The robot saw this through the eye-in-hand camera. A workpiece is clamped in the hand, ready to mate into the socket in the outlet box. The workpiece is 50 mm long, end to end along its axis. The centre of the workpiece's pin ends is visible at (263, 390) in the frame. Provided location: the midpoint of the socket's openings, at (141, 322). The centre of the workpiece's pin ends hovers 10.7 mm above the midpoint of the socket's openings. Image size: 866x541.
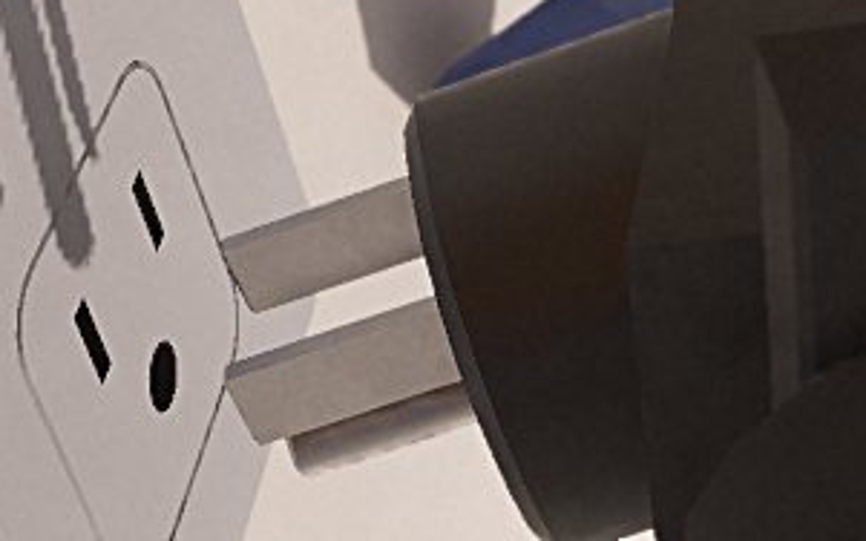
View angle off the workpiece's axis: 76°
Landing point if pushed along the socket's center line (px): (129, 385)
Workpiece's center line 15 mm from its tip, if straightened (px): (464, 398)
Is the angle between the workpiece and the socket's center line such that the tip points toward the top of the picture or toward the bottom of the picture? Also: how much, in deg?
Down, 19°
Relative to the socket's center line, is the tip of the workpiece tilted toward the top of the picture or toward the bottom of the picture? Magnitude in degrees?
Down, 19°
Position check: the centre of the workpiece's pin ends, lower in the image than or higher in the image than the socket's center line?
Lower
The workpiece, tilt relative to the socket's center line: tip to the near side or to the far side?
Near side
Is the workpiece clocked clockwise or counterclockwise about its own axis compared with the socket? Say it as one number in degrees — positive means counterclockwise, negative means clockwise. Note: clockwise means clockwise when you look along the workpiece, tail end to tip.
-2
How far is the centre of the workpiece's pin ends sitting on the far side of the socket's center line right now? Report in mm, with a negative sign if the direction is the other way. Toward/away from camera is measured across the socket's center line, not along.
-2
